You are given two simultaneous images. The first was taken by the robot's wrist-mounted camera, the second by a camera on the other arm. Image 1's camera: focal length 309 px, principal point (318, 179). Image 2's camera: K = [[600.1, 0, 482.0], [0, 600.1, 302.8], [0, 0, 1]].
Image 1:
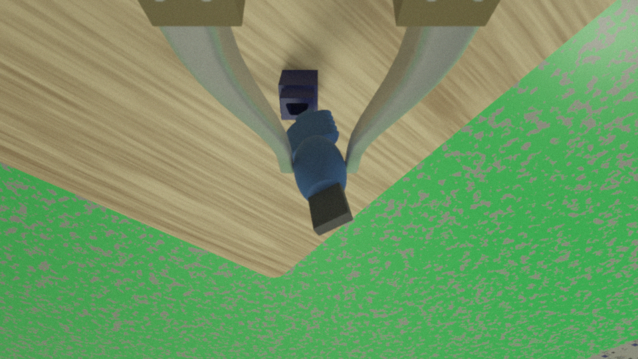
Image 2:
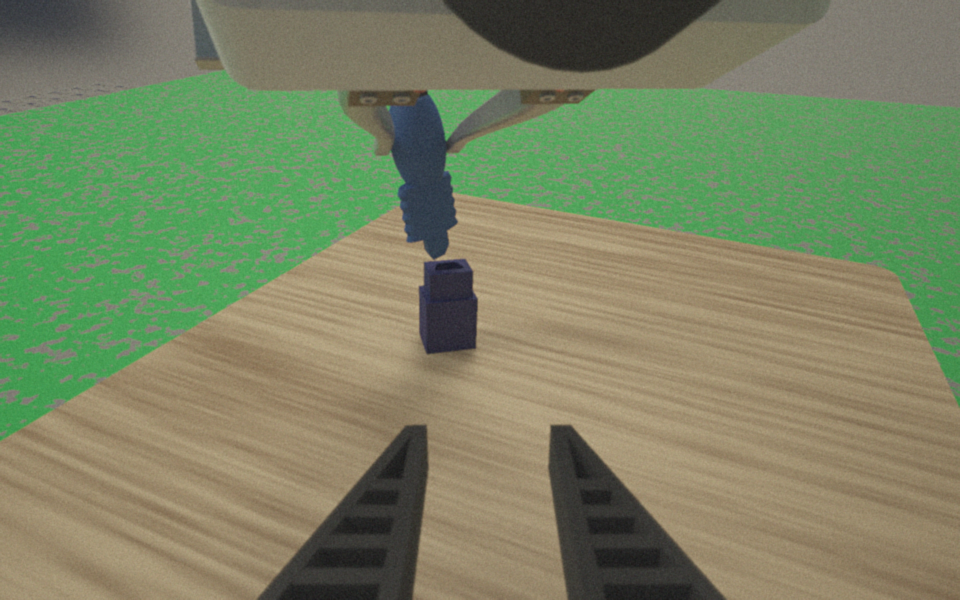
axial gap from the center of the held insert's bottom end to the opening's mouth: 4.8 mm
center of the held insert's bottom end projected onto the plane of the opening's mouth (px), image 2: (437, 266)

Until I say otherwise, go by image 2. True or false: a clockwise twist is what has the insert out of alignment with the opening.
False
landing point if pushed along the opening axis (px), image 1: (305, 110)
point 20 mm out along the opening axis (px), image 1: (295, 126)
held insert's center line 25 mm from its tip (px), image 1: (311, 137)
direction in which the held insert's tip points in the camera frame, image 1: [-0.15, -0.64, 0.76]
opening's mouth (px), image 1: (297, 109)
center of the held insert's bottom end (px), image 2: (437, 256)

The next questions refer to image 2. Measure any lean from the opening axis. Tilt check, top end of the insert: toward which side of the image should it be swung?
Right

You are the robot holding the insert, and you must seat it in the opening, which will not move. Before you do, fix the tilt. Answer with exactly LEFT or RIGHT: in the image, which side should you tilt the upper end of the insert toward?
RIGHT
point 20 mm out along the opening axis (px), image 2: (448, 223)
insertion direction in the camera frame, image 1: [0.00, -0.62, 0.78]
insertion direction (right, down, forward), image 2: [-0.04, 0.88, 0.48]
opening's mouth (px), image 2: (448, 266)
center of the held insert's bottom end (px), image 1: (305, 113)
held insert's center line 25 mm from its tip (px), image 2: (428, 202)

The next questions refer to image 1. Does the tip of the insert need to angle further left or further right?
Further right

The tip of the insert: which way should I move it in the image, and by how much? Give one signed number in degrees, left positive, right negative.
-9°
